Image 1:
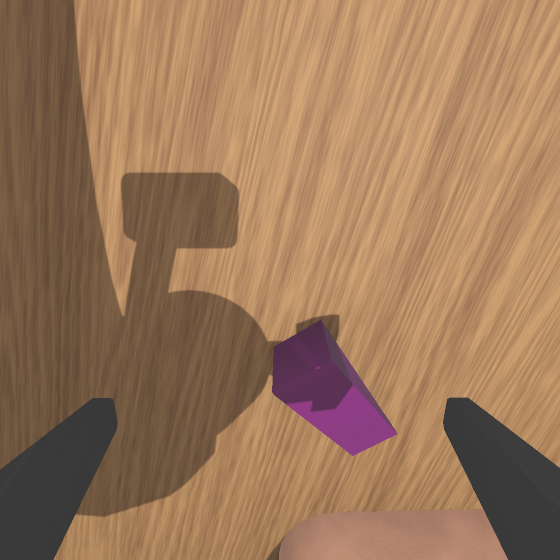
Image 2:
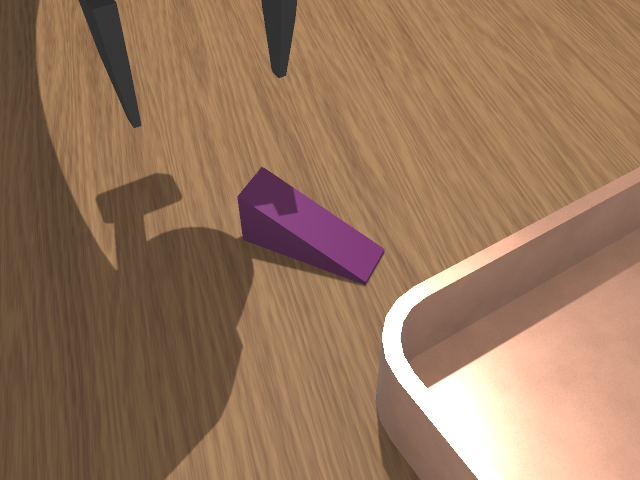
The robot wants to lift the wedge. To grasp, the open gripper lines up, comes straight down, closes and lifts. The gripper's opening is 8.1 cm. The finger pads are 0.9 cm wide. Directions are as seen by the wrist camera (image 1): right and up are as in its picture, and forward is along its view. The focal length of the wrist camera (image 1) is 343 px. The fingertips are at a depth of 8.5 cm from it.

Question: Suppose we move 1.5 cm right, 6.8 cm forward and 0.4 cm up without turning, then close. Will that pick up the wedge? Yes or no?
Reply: No

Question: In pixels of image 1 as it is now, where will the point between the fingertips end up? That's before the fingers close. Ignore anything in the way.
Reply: [314, 343]

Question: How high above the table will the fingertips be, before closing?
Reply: 1.8 cm
